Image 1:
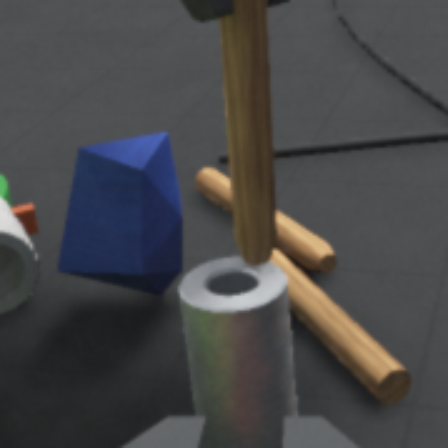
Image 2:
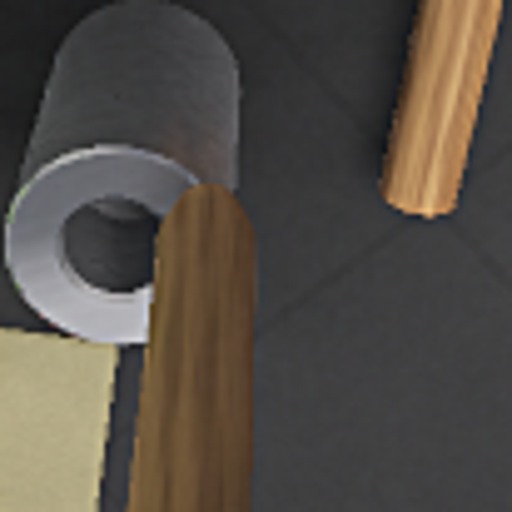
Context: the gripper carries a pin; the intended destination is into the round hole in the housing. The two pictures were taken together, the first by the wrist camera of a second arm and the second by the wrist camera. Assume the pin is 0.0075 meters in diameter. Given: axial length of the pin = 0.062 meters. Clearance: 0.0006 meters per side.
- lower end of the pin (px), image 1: x=257, y=257
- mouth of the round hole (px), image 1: x=232, y=281
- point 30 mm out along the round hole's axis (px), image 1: x=215, y=114
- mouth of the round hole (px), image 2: x=117, y=251
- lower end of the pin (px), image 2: x=208, y=210
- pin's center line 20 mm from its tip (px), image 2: x=199, y=359
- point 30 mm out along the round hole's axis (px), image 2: x=76, y=479
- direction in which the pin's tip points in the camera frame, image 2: [0.00, -0.51, 0.86]
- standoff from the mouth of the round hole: 0.3 mm
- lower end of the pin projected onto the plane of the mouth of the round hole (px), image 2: x=208, y=208
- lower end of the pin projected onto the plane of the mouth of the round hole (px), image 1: x=257, y=259

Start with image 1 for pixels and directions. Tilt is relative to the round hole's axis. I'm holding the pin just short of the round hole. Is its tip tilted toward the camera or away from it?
Away from the camera.

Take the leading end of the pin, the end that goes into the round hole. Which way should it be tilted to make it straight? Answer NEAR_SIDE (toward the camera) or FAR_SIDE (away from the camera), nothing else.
NEAR_SIDE

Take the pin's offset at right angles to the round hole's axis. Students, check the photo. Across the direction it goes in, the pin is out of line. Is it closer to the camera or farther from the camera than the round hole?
Farther

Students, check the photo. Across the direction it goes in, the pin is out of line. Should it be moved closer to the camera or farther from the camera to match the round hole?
Closer

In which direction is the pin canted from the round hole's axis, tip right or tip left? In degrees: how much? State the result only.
2 deg left

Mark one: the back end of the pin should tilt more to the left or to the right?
left

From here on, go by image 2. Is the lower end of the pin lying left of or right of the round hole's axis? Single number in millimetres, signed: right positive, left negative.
+6.8
